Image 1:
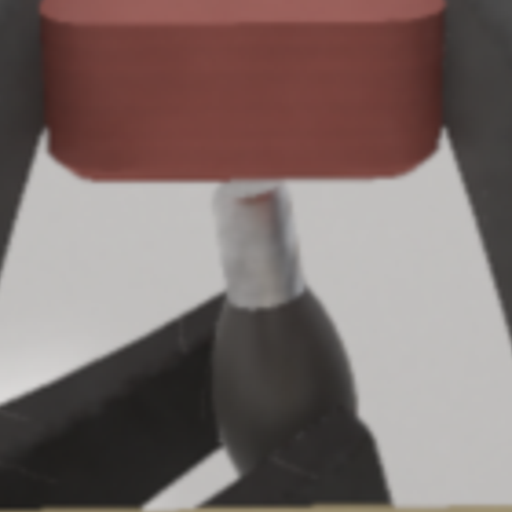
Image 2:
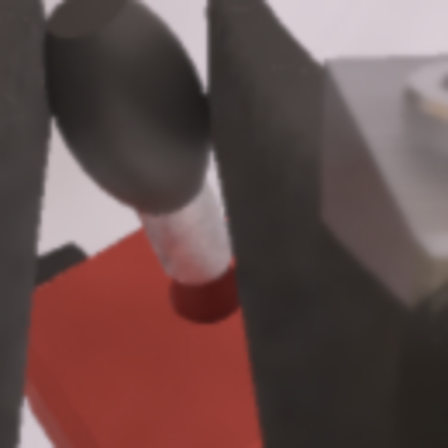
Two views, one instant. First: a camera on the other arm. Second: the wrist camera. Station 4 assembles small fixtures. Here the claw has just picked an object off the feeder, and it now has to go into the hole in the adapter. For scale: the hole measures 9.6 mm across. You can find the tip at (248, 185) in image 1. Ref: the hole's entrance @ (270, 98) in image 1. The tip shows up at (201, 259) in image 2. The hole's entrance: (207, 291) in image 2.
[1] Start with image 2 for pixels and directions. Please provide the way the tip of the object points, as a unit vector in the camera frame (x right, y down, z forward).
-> [0.34, 0.80, 0.50]
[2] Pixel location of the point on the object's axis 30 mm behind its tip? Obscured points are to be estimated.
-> (111, 64)
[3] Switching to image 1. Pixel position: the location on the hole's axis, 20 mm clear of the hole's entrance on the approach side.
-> (271, 265)
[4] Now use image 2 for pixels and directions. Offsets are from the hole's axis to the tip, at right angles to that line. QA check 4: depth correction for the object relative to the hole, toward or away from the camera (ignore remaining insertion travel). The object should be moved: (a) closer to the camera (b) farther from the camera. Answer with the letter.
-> b
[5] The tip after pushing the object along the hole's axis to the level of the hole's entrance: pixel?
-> (209, 310)
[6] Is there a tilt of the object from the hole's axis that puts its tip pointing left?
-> no
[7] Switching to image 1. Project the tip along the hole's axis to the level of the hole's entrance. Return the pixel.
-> (247, 103)
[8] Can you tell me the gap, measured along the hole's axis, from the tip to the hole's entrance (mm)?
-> 9.6 mm
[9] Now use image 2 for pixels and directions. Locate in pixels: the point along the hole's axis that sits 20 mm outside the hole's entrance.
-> (187, 179)
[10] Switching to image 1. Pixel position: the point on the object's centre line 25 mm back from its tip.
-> (286, 401)
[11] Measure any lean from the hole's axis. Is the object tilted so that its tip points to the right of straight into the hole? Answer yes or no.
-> no
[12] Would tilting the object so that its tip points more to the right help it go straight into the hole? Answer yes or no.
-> yes
